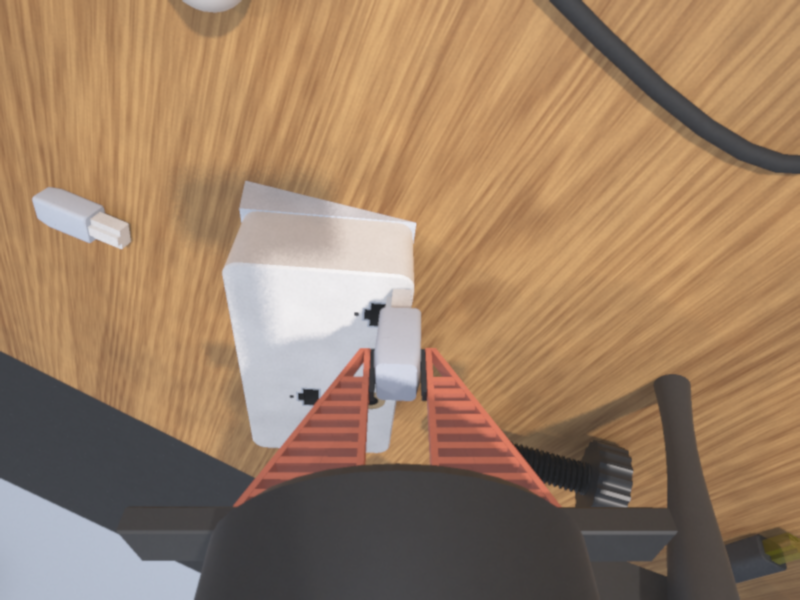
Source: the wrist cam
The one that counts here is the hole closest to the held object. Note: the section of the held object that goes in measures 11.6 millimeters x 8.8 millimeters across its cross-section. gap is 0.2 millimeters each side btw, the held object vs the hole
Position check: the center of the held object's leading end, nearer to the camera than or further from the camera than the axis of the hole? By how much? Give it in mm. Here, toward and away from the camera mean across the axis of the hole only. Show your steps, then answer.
Tip at (402, 302), hole at (379, 315)
Gap along the axis ≈ 2.3 mm
Pushed straight in, it lands at (402, 298)
Its miss has a component of 17.5 px nearer to the camera
Scale that way ≈ 1.96 px/mm
Offset = 17.5 / 1.96 = 8.9 mm
=> nearer, 8.9 mm
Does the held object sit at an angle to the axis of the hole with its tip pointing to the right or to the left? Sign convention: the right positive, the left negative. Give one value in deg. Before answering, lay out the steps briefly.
Tip at (402, 302)
30 mm back along its center line: (398, 355)
If it were straight, that would be at (402, 368)
The difference has a component of 4.8 px to the left
At about 3.22 px/mm, that's 4.8 / 3.22 = 1.5 mm
Its rear end leans asin(1.5 / 30) = 3° that way, so its tip points to the right
=> 3
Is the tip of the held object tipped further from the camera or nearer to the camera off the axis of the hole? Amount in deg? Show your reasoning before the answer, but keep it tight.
If it were straight, the held object would be seen about 43° from end-on
It's seen about 33° from end-on
Its rear end leans 43 - 33 = 10° nearer to the camera, so its tip points further from the camera
=> further, 10°
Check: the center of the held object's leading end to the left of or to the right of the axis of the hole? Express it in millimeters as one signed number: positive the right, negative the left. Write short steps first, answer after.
Tip at (402, 302), hole at (379, 315)
Gap along the axis ≈ 2.3 mm
Pushed straight in, it lands at (402, 298)
Its miss has a component of 22.5 px to the right
Scale that way ≈ 2.73 px/mm
Offset = 22.5 / 2.73 = 8.2 mm
=> 8.2
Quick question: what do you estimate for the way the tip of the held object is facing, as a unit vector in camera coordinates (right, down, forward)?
[0.05, -0.54, 0.84]
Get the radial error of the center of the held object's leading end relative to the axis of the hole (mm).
12.1 mm
